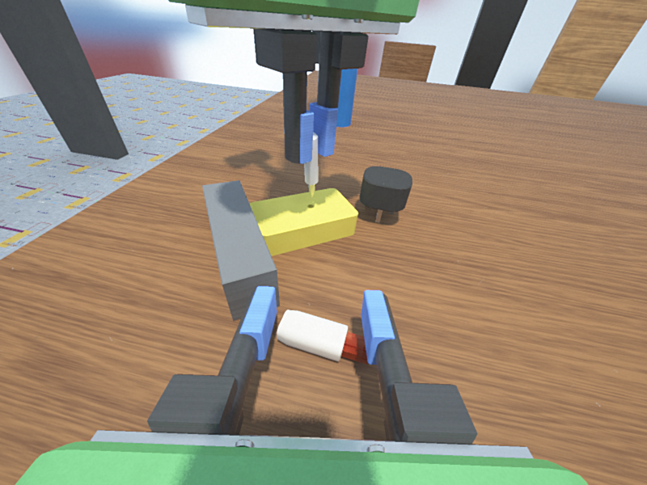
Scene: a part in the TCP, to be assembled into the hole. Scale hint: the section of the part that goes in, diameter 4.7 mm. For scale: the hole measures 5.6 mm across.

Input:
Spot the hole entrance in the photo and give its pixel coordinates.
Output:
(310, 206)
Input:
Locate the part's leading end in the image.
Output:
(312, 197)
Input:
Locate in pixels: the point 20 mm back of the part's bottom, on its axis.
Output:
(311, 175)
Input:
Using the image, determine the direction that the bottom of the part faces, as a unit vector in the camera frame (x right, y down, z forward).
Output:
[-0.01, 0.66, 0.75]
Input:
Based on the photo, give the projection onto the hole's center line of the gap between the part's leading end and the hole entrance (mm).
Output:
12
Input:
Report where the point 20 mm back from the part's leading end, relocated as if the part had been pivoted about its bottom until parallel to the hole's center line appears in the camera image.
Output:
(312, 174)
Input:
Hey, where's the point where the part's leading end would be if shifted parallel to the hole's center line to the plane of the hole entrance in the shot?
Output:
(311, 209)
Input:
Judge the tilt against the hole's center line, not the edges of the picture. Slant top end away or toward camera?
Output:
away
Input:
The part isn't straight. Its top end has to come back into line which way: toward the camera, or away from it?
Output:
away
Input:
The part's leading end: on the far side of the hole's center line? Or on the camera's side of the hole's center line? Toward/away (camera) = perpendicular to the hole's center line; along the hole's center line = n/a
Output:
camera's side
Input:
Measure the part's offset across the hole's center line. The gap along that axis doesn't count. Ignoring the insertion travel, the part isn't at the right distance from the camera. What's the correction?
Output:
Move it farther from the camera.
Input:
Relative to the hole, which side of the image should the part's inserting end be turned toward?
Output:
Left
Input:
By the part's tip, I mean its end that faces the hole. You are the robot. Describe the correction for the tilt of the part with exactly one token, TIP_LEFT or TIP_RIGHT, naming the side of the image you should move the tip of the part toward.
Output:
TIP_LEFT
